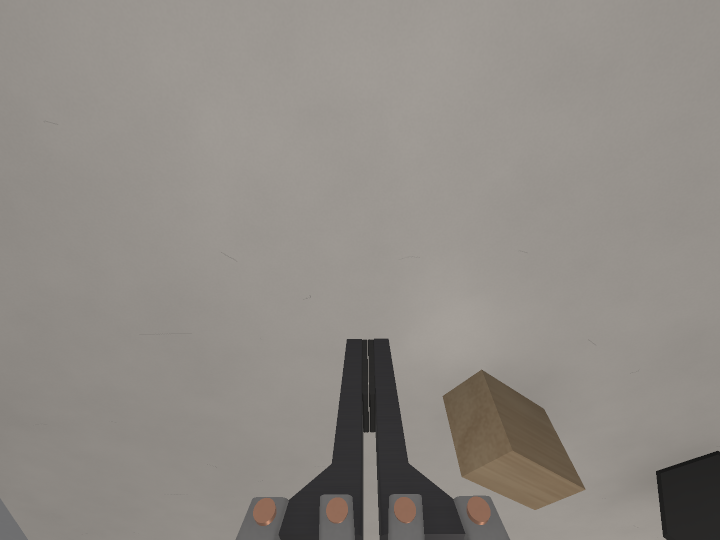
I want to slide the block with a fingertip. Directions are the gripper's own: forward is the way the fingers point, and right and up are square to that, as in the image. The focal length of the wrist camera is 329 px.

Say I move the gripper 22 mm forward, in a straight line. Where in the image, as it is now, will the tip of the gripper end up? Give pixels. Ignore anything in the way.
[367, 318]

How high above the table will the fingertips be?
7 mm

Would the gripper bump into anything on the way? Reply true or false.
false

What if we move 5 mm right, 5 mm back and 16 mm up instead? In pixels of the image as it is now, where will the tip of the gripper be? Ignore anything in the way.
[382, 336]

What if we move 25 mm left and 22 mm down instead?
[305, 397]
